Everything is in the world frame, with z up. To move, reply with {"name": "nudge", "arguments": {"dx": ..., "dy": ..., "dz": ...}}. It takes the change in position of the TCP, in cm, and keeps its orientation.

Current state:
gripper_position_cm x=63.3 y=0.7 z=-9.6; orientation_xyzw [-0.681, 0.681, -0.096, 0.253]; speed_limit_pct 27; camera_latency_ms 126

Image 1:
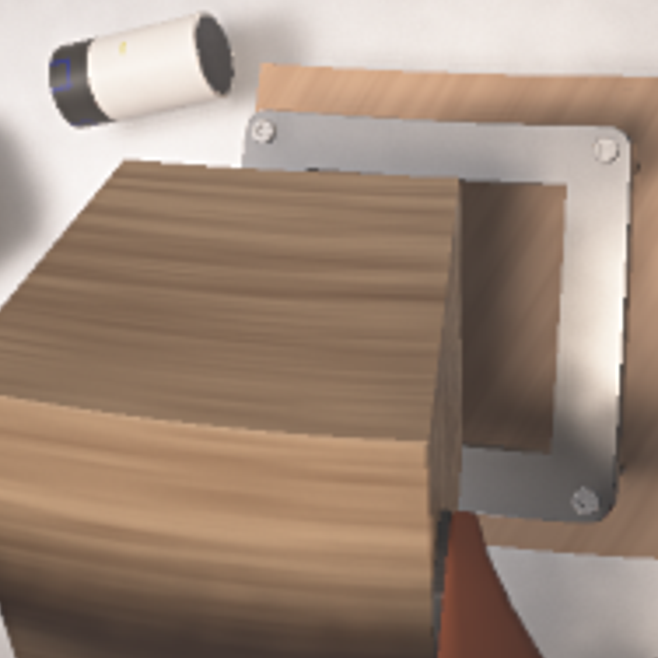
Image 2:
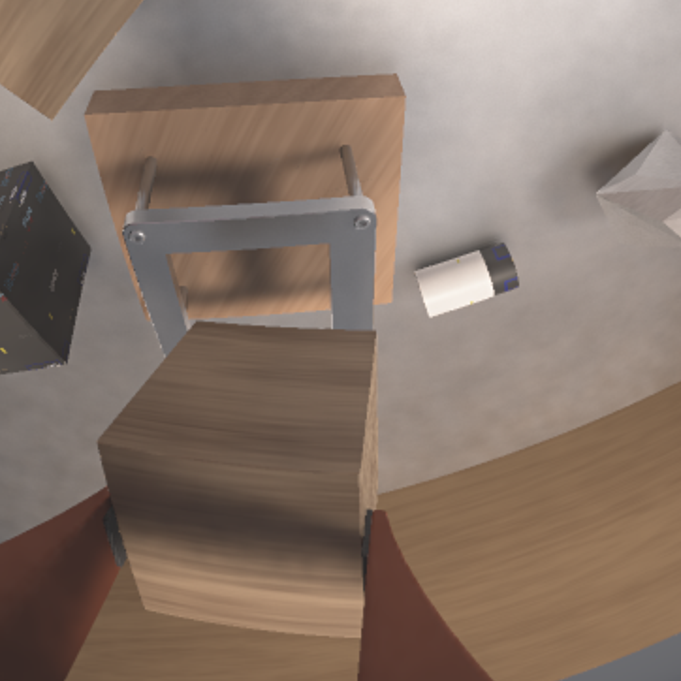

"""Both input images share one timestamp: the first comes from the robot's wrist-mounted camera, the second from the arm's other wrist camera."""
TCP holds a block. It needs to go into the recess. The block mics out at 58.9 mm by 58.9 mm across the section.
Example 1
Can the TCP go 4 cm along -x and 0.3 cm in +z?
{"name": "nudge", "arguments": {"dx": -4.0, "dy": 0.0, "dz": 0.3}}
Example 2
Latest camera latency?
126 ms
